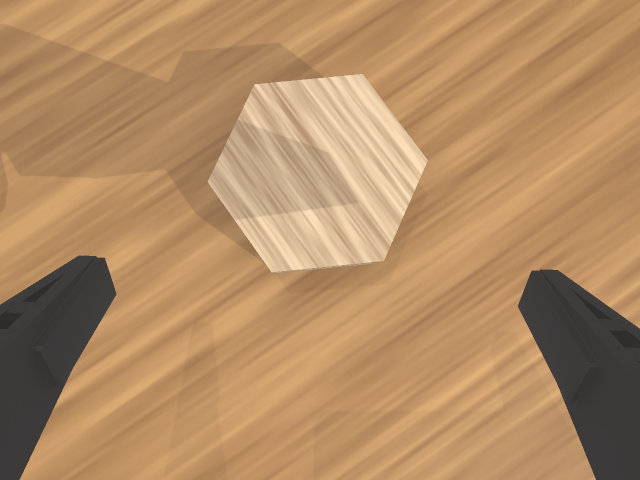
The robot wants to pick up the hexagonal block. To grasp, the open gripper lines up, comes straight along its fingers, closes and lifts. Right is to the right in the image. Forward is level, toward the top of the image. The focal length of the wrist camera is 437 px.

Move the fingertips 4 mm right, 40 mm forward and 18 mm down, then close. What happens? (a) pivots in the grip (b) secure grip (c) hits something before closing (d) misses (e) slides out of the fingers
d
